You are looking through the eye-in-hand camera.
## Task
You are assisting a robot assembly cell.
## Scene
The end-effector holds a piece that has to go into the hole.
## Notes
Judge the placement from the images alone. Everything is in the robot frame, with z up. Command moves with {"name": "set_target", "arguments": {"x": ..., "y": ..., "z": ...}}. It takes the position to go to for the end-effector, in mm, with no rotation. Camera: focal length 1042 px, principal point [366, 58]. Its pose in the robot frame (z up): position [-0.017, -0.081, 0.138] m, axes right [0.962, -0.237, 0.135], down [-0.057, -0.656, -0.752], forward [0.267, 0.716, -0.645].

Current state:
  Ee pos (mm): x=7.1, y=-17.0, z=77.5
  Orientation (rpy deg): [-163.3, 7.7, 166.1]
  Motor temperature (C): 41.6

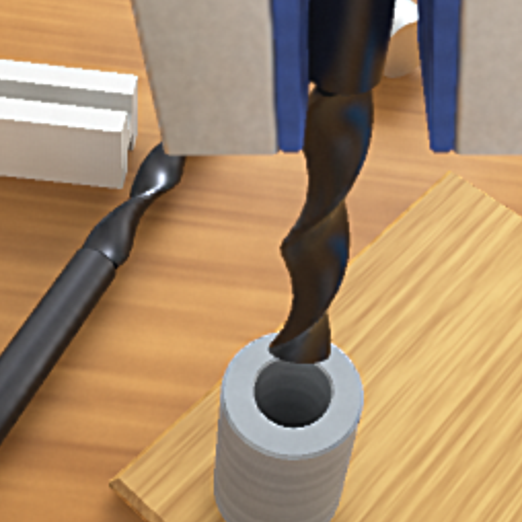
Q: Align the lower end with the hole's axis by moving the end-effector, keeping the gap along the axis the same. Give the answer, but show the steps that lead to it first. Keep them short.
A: Now at x=7.1, y=-17.0, z=77.5
Move by x=0.3, y=0.6, z=0.0
x: 7.1 + 0.3 = 7.4
y: -17.0 + 0.6 = -16.4
z: 77.5 + 0.0 = 77.5
=> {"name": "set_target", "arguments": {"x": 7.4, "y": -16.4, "z": 77.5}}
